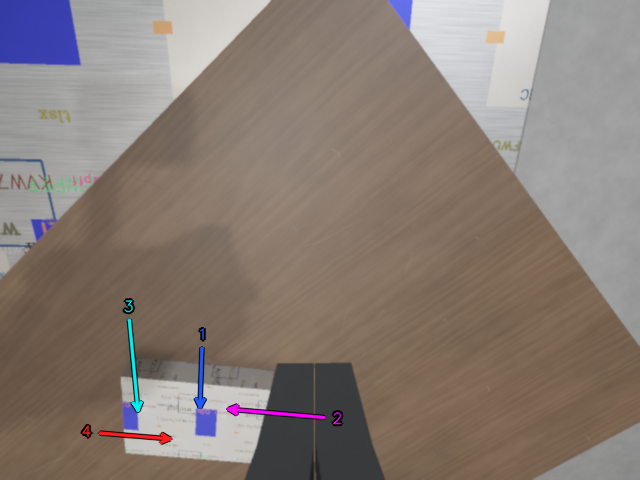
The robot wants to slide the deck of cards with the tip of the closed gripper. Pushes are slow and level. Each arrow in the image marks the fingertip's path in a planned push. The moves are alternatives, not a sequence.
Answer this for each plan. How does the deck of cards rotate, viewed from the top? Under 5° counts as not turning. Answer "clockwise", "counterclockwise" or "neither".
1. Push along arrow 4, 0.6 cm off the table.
counterclockwise
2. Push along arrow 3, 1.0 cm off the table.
counterclockwise
